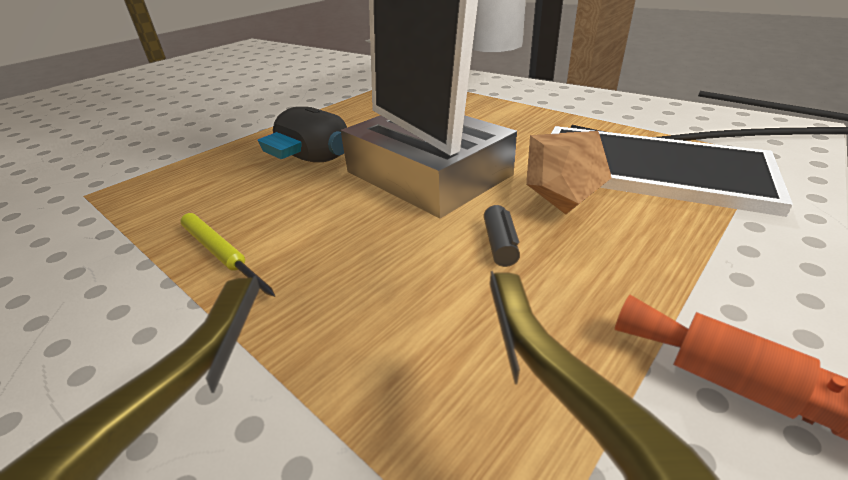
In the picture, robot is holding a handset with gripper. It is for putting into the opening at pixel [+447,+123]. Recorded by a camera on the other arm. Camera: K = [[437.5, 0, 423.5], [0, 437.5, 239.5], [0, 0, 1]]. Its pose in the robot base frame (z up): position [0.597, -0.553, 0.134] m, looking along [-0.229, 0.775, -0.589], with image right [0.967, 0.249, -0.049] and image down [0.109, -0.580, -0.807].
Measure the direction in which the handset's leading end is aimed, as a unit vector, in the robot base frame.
[-0.12, 0.08, -0.99]
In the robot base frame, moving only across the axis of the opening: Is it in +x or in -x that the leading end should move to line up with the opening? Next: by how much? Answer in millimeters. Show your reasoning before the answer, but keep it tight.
Move right ≈ 20.0 mm, along [0.97, 0.25, 0.00]
Move away from the camera ≈ 19.3 mm, along [-0.25, 0.97, 0.00]
x: 20.0 × 0.97 + 19.3 × -0.25 = 14.6 mm
Final answer: +x, 14.6 mm
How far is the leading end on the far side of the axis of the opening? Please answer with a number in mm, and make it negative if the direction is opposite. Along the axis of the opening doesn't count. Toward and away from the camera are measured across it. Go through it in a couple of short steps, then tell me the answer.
Leading end at (413, 129), opening at (447, 123)
Gap along the axis ≈ 4.9 mm
Pushed straight in, it lands at (414, 138)
Its miss has a component of 12.6 px towards the camera
Scale that way ≈ 0.66 px/mm
Offset = 12.6 / 0.66 = 19.1 mm
Final answer: -19.1
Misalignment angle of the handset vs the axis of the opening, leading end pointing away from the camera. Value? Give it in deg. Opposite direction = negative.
+6
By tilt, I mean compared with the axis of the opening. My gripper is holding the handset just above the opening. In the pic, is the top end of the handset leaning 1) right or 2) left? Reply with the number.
1
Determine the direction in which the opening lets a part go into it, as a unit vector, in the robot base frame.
[0.00, 0.00, -1.00]
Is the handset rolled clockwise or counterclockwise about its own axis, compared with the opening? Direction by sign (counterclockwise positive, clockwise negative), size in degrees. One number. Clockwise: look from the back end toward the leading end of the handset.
-1
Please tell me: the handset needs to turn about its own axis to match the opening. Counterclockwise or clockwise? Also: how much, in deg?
counterclockwise, 1 degree
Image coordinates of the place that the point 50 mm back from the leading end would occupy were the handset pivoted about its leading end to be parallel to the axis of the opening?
(407, 34)
